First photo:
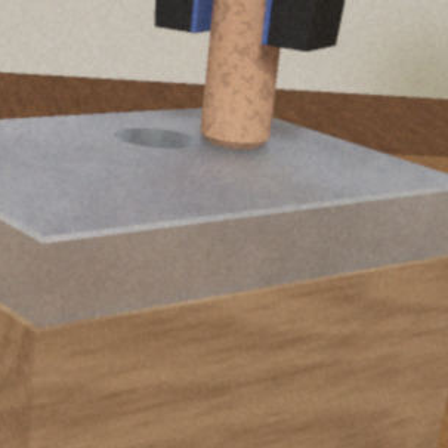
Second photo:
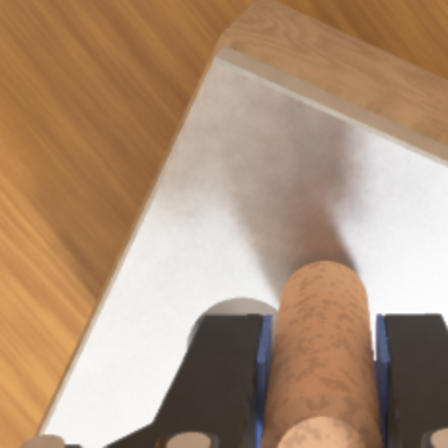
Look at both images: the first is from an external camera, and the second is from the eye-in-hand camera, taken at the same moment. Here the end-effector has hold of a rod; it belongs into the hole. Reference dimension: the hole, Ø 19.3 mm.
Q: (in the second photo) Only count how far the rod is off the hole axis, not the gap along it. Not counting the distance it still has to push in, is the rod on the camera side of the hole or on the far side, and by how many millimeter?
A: On the camera side, 10.6 mm.

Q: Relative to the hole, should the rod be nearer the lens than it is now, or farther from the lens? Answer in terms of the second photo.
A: Farther

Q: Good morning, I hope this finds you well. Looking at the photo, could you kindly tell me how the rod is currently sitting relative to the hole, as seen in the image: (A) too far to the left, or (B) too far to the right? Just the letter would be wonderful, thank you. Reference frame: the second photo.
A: B

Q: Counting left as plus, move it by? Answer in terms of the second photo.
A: 13.5 mm

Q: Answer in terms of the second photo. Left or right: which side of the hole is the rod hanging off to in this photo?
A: right
